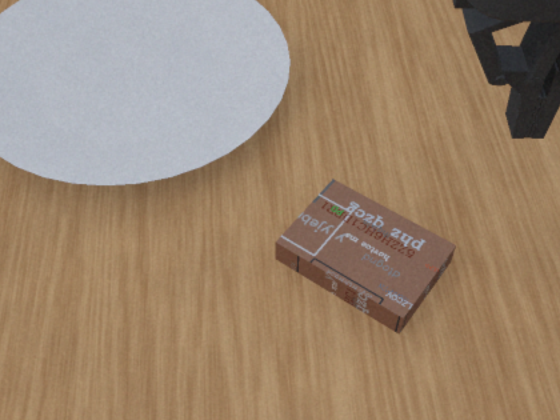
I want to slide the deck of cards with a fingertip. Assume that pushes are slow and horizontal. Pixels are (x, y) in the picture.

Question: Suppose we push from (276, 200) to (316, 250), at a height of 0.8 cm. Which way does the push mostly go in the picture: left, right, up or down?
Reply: down

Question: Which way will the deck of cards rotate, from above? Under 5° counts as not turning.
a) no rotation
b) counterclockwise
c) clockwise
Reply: b
